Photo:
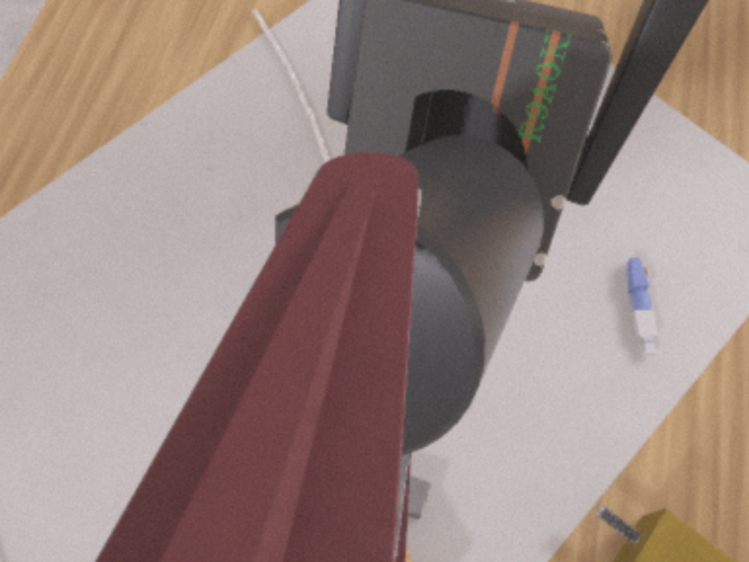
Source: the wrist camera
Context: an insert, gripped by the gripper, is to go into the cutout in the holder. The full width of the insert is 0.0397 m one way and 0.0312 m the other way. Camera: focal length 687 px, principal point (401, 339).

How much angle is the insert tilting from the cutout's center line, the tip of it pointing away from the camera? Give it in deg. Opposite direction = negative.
+7
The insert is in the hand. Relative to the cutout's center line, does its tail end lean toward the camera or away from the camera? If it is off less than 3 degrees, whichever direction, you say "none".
toward
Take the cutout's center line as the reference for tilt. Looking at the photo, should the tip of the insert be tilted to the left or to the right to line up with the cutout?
To the left.
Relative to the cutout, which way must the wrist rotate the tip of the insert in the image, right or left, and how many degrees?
Left, 8 degrees
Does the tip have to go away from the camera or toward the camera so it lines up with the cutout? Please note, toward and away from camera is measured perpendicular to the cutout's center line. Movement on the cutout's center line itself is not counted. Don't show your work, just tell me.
toward
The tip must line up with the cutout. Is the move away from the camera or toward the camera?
toward
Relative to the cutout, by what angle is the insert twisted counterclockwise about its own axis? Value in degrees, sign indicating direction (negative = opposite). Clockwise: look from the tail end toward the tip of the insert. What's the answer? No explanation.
+8
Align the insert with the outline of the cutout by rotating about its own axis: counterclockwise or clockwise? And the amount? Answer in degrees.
8 degrees clockwise
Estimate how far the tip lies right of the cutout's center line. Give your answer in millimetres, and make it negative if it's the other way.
+7.2
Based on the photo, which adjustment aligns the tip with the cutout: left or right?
left
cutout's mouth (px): (447, 172)
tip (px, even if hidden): (460, 220)
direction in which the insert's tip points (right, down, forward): [0.29, -0.37, 0.88]
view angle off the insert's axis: 17 degrees
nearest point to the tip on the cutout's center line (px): (440, 189)
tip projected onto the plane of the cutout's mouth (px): (466, 201)
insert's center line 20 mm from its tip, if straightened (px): (449, 255)
